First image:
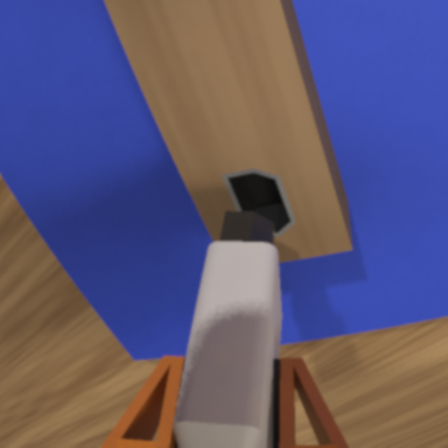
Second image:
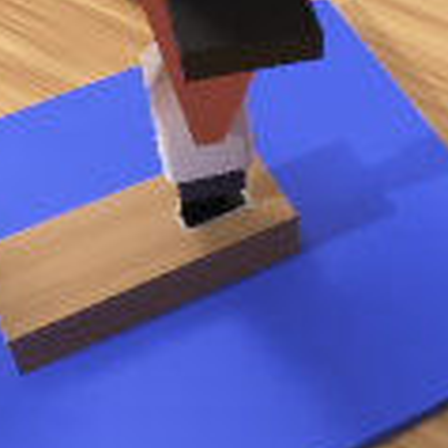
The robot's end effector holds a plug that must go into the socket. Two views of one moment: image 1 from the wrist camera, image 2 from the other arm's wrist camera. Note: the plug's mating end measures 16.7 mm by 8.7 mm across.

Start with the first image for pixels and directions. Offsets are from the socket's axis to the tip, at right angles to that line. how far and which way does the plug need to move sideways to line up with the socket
1 mm right

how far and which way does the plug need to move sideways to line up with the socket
1 mm right

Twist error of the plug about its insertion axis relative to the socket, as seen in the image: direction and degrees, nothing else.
clockwise 14°

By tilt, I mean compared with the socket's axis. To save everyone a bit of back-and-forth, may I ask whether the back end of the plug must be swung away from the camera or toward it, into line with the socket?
Away

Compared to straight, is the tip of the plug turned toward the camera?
No

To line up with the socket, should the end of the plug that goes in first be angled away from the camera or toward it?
toward

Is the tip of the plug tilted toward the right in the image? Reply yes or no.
yes

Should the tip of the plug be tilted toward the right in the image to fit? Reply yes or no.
no

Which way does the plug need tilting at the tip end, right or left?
Left

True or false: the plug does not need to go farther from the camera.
True

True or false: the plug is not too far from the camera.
False

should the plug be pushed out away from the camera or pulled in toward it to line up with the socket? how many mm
pulled in toward the camera, 1 mm
